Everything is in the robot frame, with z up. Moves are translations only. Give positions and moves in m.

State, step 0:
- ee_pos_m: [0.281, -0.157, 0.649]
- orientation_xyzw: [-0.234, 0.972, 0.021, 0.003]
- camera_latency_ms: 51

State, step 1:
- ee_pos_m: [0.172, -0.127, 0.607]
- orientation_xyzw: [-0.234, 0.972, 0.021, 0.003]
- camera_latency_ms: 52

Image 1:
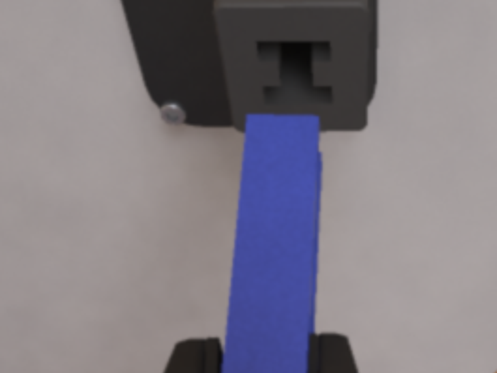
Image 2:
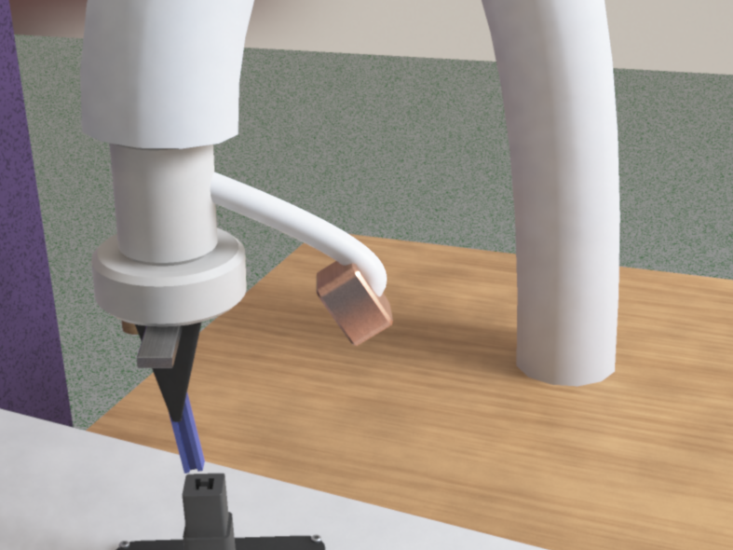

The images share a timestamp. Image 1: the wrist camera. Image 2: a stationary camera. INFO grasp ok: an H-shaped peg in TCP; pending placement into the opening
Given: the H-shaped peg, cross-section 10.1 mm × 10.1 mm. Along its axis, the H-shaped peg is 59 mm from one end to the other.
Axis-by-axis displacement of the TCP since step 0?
[-0.109, 0.030, -0.042]
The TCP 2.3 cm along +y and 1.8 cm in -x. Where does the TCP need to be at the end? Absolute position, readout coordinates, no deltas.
[0.154, -0.104, 0.607]
